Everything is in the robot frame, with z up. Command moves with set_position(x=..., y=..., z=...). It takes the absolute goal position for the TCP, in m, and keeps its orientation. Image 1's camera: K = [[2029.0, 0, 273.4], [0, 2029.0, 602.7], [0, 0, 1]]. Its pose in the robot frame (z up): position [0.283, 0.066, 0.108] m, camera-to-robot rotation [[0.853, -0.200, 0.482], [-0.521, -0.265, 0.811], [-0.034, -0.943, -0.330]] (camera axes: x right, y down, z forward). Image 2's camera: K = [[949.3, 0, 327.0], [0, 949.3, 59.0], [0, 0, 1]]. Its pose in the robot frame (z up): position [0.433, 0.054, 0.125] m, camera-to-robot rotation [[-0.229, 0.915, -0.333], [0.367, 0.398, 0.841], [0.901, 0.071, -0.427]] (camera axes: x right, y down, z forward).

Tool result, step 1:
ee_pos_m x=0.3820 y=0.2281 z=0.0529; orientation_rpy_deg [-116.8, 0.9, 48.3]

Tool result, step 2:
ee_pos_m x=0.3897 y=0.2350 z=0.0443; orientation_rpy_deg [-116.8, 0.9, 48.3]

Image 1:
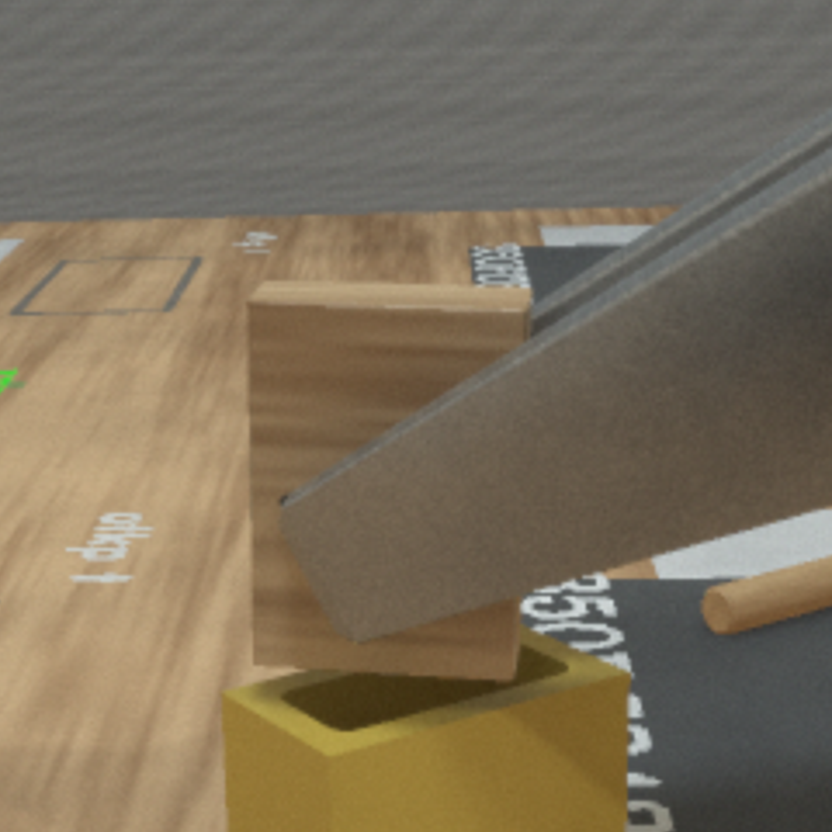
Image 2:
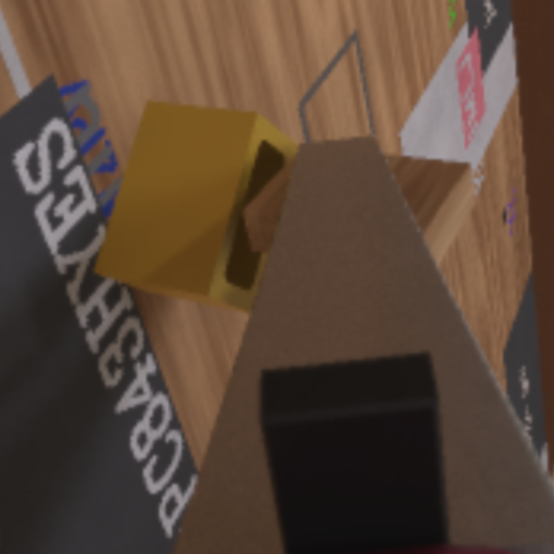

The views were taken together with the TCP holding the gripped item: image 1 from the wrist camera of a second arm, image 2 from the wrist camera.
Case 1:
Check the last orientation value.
[-116.8, 0.9, 48.3]
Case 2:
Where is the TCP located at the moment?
x=0.3897 y=0.2350 z=0.0443
